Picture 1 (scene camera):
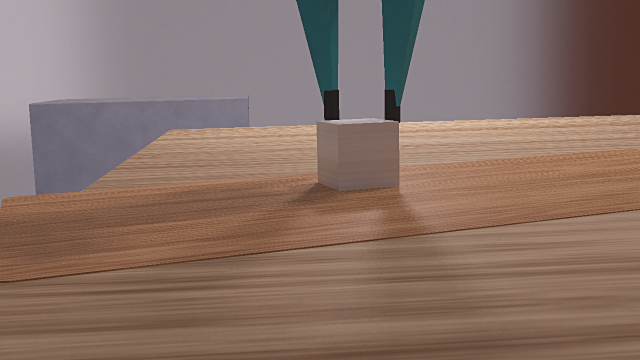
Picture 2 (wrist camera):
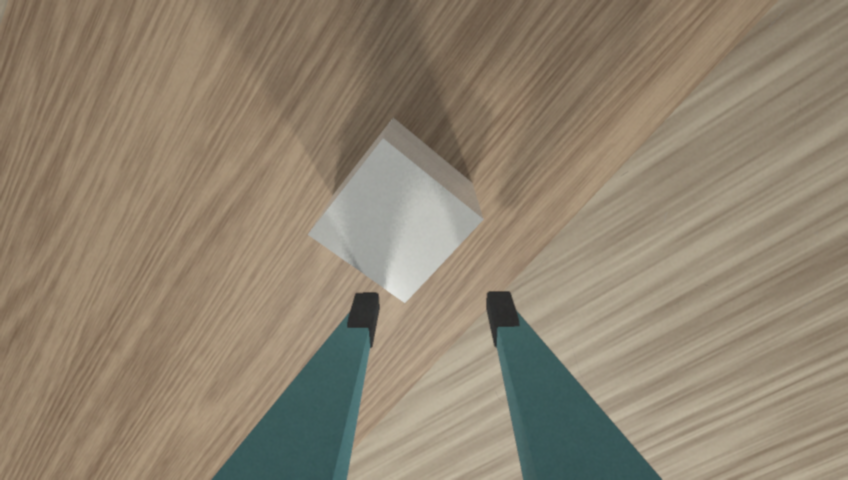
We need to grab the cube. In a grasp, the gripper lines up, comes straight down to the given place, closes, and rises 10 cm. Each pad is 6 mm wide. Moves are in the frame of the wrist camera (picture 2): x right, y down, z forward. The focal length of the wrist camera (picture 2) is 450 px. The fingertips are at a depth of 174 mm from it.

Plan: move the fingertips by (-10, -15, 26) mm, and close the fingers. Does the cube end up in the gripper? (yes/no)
no
